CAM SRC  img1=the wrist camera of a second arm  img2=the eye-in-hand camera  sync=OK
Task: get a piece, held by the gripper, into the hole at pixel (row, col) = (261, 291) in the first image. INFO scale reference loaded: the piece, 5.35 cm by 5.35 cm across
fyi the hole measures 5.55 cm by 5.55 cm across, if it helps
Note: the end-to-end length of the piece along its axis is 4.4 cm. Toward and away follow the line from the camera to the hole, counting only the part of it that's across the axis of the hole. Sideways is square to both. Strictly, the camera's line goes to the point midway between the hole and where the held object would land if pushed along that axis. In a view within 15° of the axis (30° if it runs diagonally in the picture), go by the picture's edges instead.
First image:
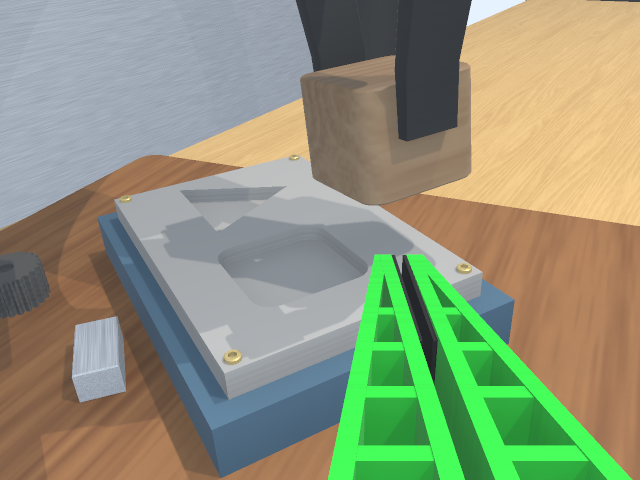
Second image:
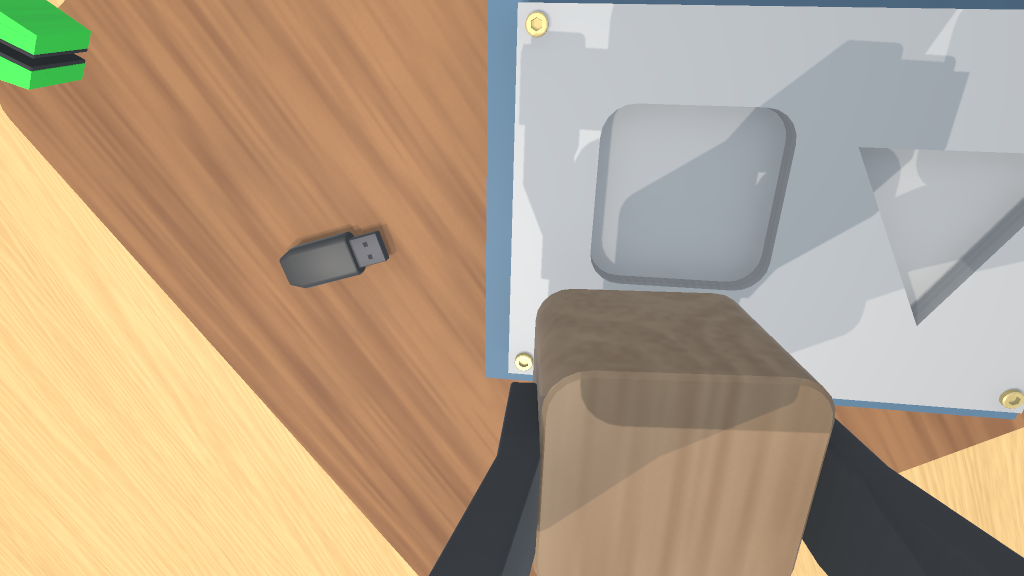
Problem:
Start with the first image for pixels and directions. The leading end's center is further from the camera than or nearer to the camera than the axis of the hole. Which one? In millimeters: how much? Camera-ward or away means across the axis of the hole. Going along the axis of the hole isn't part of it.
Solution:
further, 7.4 mm

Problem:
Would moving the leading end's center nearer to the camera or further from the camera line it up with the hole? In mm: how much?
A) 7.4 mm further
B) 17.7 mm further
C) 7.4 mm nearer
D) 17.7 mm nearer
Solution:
C

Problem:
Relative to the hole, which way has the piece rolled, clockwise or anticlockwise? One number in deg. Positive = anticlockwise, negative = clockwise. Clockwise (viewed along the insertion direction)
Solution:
0

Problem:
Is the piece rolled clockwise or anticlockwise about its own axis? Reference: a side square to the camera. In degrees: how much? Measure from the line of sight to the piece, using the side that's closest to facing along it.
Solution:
anticlockwise, 34°

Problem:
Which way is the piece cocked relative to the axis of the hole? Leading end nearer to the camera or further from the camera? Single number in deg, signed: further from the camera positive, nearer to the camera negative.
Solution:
-4

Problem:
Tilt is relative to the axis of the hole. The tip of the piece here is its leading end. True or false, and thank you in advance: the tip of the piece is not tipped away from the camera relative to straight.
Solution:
True

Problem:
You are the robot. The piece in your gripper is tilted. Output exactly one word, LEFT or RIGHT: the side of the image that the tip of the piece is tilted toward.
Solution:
RIGHT

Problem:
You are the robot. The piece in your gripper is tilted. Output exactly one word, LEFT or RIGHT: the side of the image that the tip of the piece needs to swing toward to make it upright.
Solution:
LEFT
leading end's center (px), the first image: [389, 175]
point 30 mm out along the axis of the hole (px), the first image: [286, 201]
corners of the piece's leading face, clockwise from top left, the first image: [308, 176], [402, 148], [477, 173], [372, 209]
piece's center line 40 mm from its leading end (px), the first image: [382, 80]
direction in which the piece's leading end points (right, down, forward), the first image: [0.12, 0.90, 0.43]
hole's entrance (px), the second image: [687, 202]
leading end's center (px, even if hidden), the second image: [631, 382]
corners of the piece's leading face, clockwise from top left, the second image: [540, 289], [744, 296], [712, 464], [532, 458]
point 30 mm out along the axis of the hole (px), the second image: [710, 227]
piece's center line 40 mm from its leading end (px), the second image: [670, 484]
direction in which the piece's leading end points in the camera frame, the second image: [0.02, -0.34, 0.94]
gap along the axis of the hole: 37.2 mm
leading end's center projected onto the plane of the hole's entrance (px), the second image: [620, 323]
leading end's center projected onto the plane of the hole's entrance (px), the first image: [388, 250]
